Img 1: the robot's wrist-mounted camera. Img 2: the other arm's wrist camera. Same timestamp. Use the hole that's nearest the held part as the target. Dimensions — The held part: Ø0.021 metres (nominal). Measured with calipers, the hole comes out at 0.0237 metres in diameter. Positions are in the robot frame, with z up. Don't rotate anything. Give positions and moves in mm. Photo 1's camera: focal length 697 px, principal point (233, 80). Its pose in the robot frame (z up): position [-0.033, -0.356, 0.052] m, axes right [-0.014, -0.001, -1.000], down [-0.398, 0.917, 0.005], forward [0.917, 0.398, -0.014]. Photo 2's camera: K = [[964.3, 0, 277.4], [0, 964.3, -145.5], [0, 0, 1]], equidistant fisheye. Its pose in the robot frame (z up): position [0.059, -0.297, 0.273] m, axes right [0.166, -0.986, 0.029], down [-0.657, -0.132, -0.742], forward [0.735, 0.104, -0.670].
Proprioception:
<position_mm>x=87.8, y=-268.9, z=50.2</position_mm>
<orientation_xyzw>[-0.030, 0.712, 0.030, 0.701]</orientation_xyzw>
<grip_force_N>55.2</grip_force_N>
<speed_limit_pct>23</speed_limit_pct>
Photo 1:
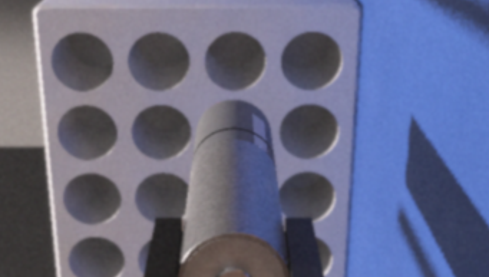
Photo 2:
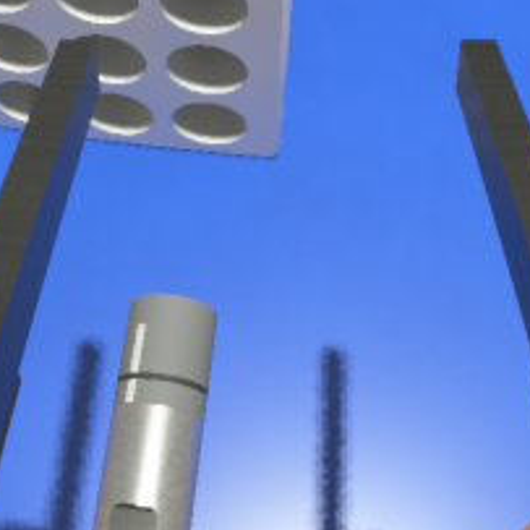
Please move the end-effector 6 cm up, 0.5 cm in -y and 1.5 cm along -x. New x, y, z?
x=72.8, y=-273.9, z=110.2
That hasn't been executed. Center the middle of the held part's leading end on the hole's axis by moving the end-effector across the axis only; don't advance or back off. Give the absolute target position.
x=87.7, y=-267.5, z=48.5
